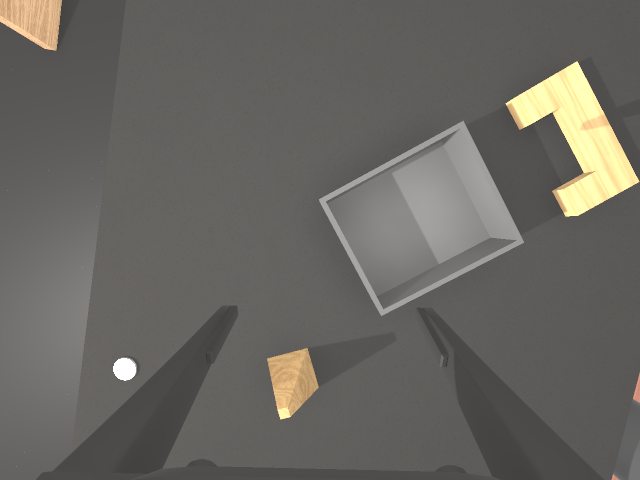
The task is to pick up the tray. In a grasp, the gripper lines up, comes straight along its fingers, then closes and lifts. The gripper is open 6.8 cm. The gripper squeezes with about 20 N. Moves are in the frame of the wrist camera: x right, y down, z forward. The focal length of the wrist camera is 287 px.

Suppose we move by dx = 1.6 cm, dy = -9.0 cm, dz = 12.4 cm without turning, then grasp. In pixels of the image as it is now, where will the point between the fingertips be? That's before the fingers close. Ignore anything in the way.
(342, 163)

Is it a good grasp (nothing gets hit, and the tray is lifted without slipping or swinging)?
No

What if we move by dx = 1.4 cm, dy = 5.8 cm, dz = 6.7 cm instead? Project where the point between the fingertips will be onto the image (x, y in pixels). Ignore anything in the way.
(346, 377)

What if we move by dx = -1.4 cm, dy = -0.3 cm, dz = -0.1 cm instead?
(289, 303)
